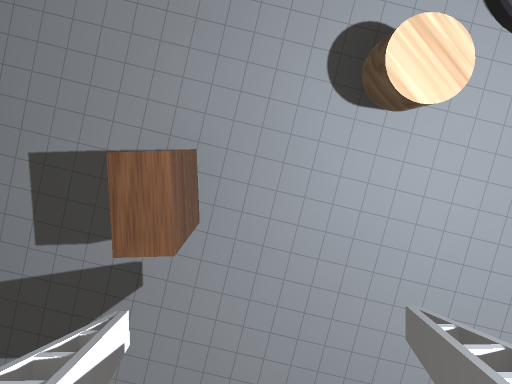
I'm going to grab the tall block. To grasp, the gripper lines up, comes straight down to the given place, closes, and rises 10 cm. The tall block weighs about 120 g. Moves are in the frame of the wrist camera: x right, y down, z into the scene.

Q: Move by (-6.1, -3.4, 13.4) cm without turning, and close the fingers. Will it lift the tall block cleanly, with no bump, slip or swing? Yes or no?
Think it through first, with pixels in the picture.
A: Open fingertips: (90, 210) and (238, 207)
Their height above the table: 6.7 cm
Way in: clear.
The fingers overlap it by 4.3 cm from their tips.
Width at the pads: 3.3 cm
Once gripped, the pads press on it head-on.
Weight: about 120 g
Center of mass: (161, 194), 0.8 cm horizontally from the middle of where it's gripped
The pads can hold that.
Answer: Yes

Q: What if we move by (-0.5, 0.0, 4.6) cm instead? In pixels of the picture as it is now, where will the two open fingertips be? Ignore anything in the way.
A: (145, 296) and (359, 292)

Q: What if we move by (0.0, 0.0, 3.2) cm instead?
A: (150, 304) and (380, 300)
